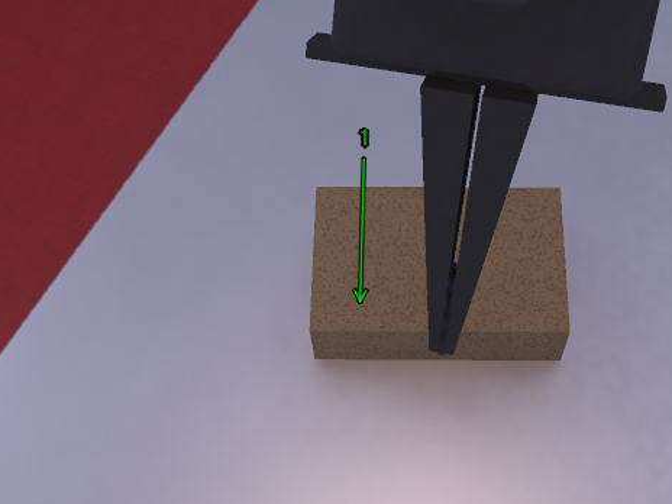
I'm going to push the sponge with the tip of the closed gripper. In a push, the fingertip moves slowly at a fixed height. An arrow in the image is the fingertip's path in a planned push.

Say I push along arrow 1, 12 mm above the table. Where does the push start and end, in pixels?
From (363, 158) to (360, 301)

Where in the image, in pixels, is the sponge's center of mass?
(437, 273)

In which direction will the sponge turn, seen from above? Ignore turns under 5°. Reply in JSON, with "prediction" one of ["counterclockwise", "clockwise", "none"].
{"prediction": "counterclockwise"}
